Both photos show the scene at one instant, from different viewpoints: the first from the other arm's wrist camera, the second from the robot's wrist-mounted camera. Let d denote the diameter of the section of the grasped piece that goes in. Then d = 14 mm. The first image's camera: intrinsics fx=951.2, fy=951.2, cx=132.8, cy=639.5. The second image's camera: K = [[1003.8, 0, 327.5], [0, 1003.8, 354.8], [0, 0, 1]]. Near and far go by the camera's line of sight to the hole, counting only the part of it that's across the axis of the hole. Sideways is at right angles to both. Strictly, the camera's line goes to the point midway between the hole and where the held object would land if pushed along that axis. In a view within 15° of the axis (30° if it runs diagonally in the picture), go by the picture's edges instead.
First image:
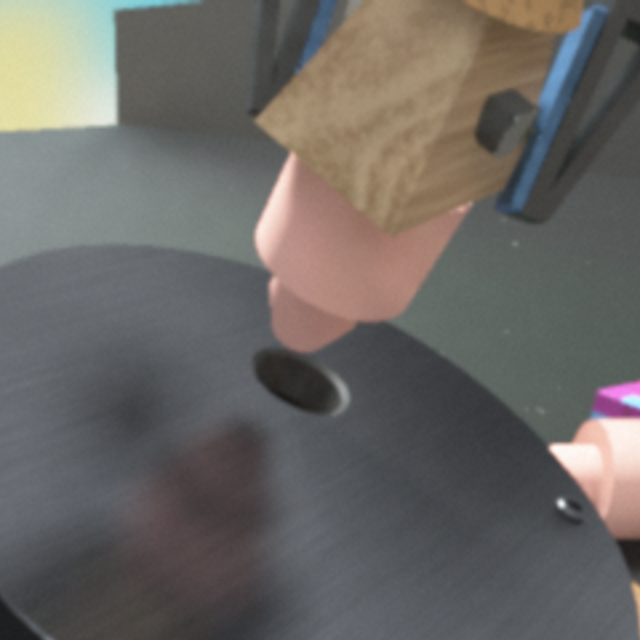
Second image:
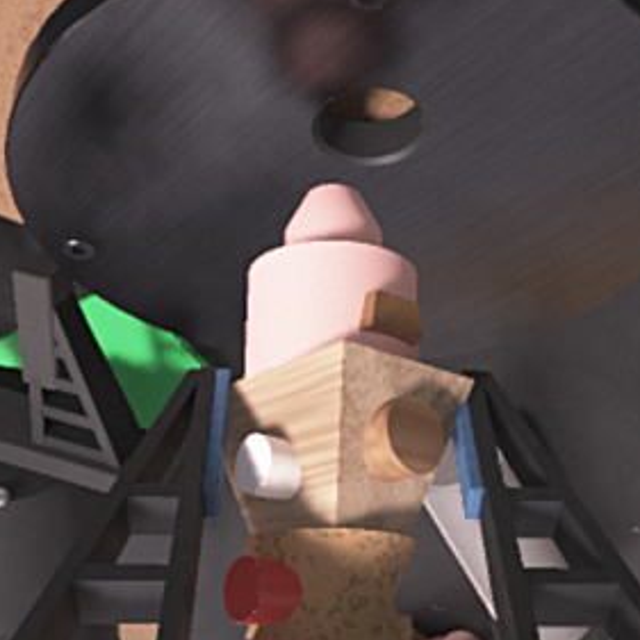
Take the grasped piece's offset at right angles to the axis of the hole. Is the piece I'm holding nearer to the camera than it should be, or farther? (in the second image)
It's farther than it should be.
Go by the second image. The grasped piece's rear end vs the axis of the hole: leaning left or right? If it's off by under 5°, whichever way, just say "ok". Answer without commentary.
ok
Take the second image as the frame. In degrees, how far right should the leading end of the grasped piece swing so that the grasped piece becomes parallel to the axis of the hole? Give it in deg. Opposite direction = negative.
-0.8
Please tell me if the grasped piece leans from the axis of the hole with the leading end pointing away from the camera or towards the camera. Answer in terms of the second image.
Towards
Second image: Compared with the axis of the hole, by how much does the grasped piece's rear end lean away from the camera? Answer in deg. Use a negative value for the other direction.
7.1
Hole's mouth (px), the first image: (300, 380)
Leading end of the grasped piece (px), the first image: (296, 334)
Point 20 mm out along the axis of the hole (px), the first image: (358, 271)
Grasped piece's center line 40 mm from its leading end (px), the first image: (436, 73)
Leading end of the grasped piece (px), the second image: (333, 198)
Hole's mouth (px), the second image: (370, 129)
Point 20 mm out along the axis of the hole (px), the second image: (372, 242)
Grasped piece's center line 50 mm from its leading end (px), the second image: (329, 536)
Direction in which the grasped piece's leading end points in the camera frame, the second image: [0.01, -0.94, 0.34]
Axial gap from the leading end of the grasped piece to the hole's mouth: 9.5 mm
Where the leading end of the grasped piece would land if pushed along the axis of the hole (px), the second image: (333, 146)
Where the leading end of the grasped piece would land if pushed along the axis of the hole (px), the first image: (271, 384)
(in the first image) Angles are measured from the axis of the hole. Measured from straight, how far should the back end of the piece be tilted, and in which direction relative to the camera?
7.0°, away from the camera
